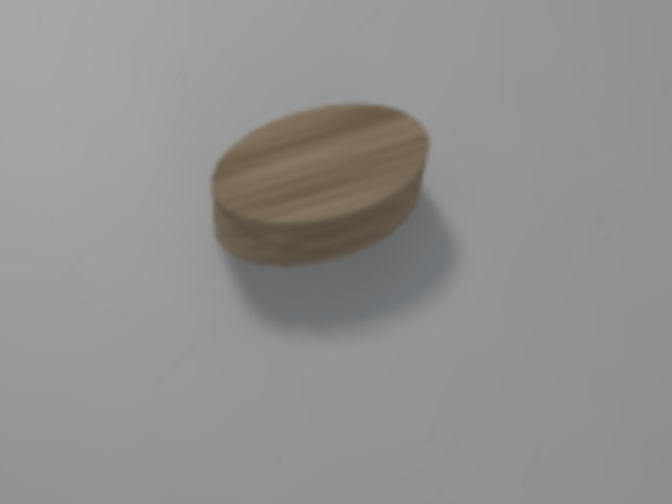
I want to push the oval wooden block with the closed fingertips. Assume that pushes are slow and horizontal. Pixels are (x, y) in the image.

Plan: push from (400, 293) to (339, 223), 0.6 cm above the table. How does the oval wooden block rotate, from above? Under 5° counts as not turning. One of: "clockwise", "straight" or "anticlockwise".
straight
